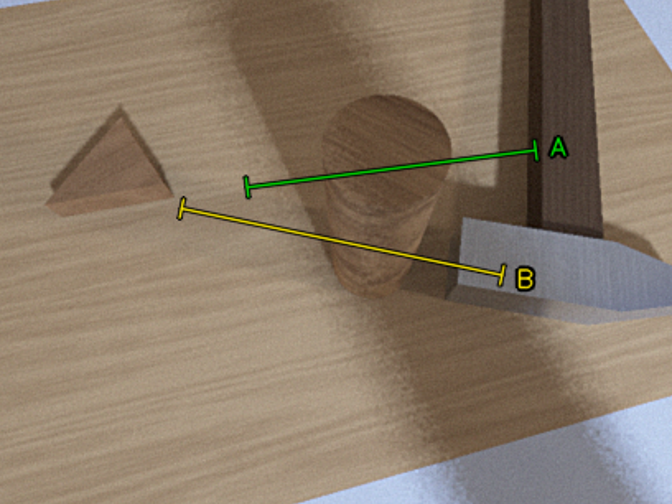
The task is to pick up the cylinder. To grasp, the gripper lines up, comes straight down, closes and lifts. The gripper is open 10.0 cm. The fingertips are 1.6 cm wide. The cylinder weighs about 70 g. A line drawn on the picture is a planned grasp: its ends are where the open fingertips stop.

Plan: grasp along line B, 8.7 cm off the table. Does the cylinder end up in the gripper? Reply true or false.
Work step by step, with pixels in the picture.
Open fingertips: (181, 208) and (502, 275)
Way in: clear.
The fingers overlap it by 2.0 cm from their tips.
They only catch its edge, so the first finger pushes it aside.
Answer: false
